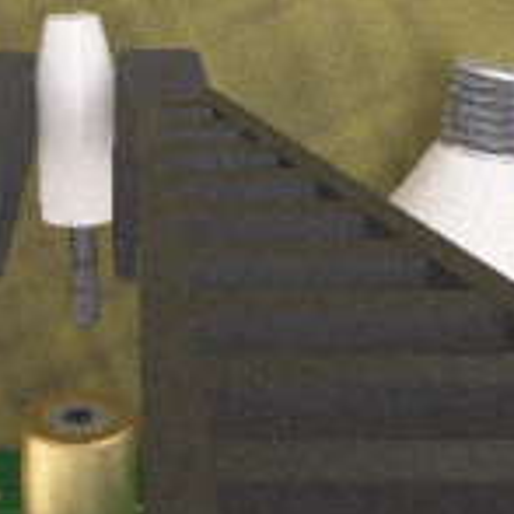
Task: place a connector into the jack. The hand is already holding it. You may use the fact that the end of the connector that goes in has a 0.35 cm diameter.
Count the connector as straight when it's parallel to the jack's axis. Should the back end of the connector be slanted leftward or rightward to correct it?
It should be slanted rightward.
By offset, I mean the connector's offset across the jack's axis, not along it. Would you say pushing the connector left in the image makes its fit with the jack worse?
No
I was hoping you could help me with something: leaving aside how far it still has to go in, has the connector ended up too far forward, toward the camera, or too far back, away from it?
forward
